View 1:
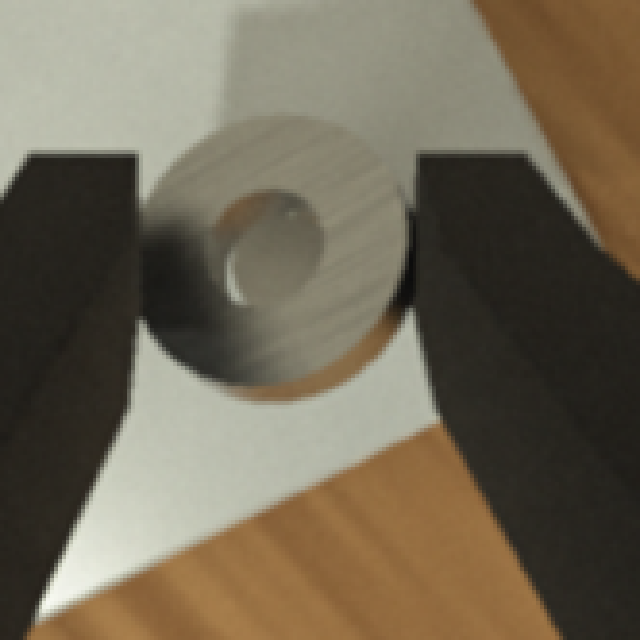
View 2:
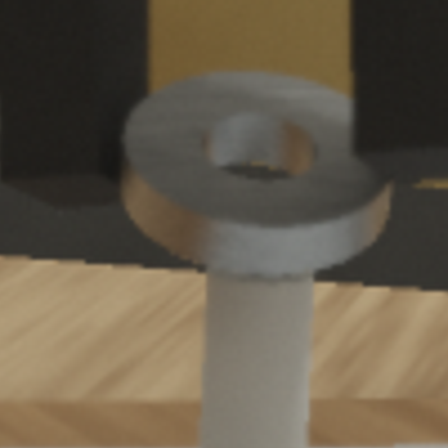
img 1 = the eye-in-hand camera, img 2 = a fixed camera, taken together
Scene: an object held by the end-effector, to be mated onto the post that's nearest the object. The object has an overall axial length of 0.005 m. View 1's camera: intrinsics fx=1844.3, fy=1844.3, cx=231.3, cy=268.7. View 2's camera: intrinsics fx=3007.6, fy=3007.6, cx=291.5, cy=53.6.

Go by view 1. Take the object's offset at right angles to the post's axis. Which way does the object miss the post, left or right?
right
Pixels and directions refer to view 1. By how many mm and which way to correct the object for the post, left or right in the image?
1 mm left
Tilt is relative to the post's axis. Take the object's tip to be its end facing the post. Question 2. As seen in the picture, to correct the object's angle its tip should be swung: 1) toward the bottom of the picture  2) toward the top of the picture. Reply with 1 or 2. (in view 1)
2
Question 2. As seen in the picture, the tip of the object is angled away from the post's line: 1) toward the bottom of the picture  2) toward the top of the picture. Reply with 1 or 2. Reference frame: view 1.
1
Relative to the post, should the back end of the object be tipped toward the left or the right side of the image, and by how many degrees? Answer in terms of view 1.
Toward the right side, 11 degrees
